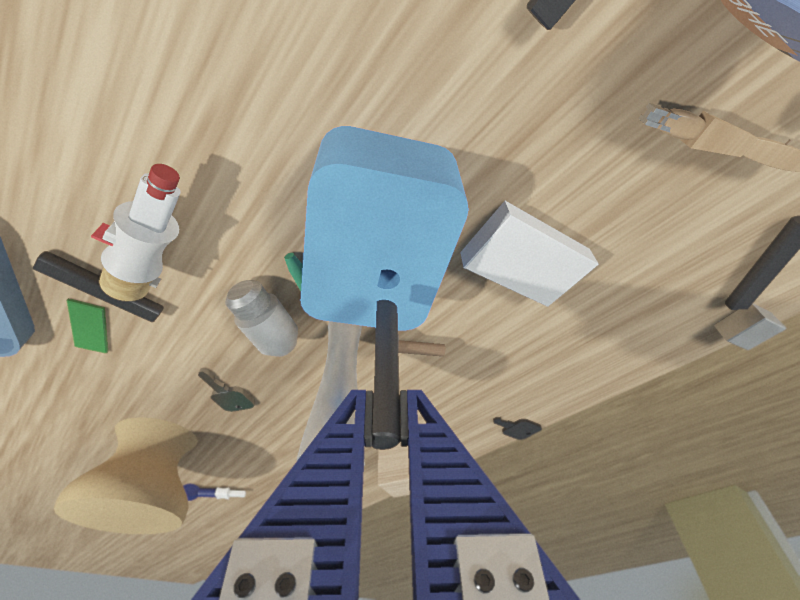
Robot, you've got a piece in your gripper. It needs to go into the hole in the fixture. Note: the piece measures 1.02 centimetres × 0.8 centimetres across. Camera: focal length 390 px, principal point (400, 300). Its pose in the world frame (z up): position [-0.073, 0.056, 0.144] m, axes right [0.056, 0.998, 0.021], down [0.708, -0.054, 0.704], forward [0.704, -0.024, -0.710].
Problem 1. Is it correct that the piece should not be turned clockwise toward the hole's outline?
No

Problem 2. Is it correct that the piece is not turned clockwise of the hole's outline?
Yes

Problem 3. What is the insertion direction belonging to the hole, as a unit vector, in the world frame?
[0.00, 0.00, -1.00]

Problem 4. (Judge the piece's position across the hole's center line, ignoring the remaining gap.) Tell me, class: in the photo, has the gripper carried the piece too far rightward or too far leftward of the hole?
It has carried it too far leftward.

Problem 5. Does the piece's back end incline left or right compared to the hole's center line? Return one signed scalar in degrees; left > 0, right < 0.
0

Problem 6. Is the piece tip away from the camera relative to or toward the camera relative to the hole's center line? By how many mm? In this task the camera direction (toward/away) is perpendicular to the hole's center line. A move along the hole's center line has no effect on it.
Away, 3.5 mm

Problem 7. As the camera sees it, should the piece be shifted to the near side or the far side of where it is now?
the near side

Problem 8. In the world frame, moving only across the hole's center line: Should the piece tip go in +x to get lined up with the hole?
No
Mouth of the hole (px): (386, 279)
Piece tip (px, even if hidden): (384, 307)
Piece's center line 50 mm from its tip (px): (382, 434)
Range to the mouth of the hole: 15.3 cm
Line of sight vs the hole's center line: 42°
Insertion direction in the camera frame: [-0.02, -0.70, 0.71]
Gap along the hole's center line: 12.2 mm
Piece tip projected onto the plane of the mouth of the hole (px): (384, 286)
